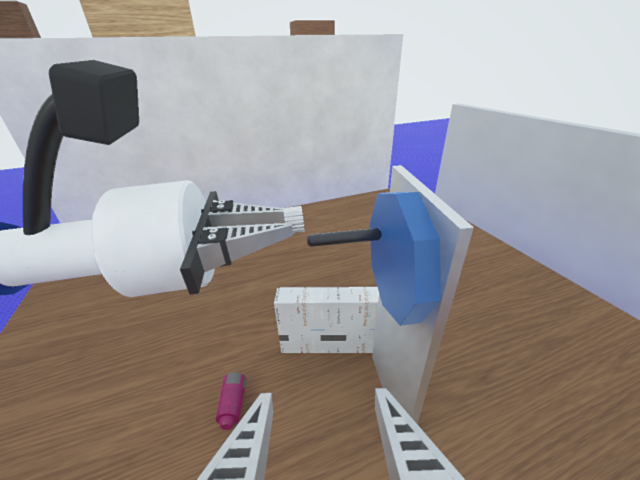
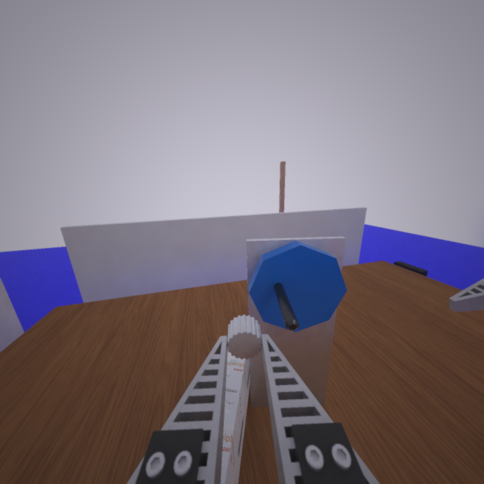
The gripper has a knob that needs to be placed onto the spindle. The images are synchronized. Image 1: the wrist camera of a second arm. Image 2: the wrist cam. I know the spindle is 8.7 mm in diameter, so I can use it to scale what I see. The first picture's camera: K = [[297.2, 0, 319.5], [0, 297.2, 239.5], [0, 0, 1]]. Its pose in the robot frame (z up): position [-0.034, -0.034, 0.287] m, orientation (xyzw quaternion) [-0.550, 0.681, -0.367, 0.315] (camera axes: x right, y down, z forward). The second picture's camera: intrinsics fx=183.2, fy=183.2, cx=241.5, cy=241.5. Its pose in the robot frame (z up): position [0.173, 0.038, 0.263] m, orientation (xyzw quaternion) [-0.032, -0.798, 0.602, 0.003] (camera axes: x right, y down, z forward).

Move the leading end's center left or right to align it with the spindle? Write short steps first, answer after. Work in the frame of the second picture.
Leading end at [243, 327], spindle at [293, 327]
Gap along the axis ≈ 0.5 mm
Pushed straight on, it lands at [243, 327]
Its miss has a component of 48.2 px left
Scale that way ≈ 1.57 px/mm
Offset = 48.2 / 1.57 = 30.7 mm
Final answer: right
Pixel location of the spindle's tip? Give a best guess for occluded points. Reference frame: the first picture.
[307, 240]
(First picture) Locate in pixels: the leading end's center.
[302, 218]
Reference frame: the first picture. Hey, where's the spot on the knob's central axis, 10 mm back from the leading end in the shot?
[289, 220]
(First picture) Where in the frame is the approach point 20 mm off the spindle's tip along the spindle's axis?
[278, 243]
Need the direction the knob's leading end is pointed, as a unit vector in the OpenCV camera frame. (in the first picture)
[0.99, -0.14, 0.10]
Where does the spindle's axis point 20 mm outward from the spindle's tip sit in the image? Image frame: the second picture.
[302, 354]
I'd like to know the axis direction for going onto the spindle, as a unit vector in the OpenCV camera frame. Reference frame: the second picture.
[0.01, -0.28, 0.96]
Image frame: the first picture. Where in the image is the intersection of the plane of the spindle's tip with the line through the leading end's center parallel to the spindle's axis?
[303, 218]
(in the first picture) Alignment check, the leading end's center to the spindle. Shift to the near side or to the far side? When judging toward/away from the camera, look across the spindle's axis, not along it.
near side
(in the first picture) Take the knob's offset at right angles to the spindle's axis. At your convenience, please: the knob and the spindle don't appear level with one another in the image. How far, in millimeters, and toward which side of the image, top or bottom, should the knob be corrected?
Toward the bottom, 16.4 mm
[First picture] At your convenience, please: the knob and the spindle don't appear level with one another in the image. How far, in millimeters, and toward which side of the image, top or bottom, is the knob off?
Toward the top, 16.4 mm
